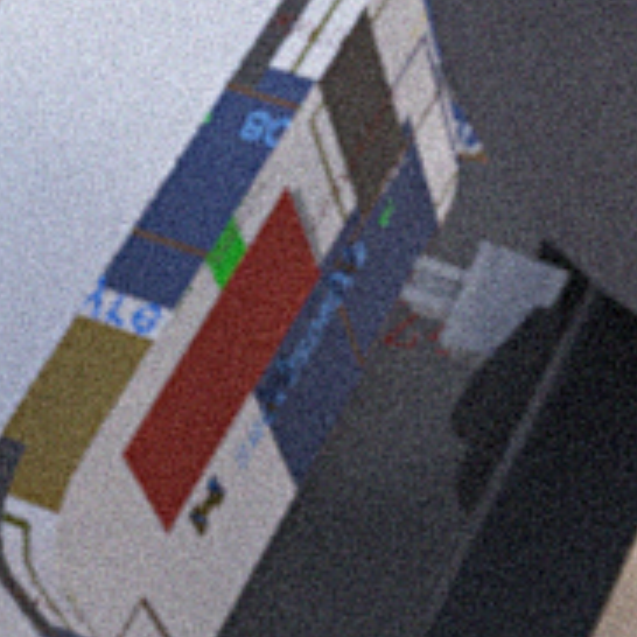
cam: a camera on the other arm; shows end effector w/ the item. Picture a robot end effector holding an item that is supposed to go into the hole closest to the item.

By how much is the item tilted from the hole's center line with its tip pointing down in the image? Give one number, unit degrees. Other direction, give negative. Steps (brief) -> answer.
Tip at (414, 283)
10 mm back along its center line: (509, 314)
If it were straight, that would be at (509, 314)
The difference has a component of 0.0 px down in the image
At about 10.67 px/mm, that's 0.0 / 10.67 = 0.0 mm
Its back end leans asin(0.0 / 10) = 0° that way
Answer: 0
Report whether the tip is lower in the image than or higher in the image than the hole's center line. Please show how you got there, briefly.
Tip at (414, 283), hole at (343, 271)
Gap along the axis ≈ 8.3 mm
Pushed straight in, it lands at (338, 259)
Its miss has a component of 10.8 px up in the image
Scale that way ≈ 10.36 px/mm
Offset = 10.8 / 10.36 = 1.0 mm
Answer: higher
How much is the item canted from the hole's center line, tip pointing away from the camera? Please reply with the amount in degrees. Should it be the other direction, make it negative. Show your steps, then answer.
If it were straight, the item would be seen about 68° from end-on
It's seen about 68° from end-on
Its back end leans 68 - 68 = 0°
Answer: 0
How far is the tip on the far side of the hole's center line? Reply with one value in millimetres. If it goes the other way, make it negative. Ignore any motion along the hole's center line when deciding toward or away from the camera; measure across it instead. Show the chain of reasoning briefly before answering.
Tip at (414, 283), hole at (343, 271)
Gap along the axis ≈ 8.3 mm
Pushed straight in, it lands at (338, 259)
Its miss has a component of 8.2 px towards the camera
Scale that way ≈ 4.15 px/mm
Offset = 8.2 / 4.15 = 2.0 mm
Answer: -2.0
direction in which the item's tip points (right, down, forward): [-0.92, -0.27, 0.29]
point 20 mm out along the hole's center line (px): (528, 332)
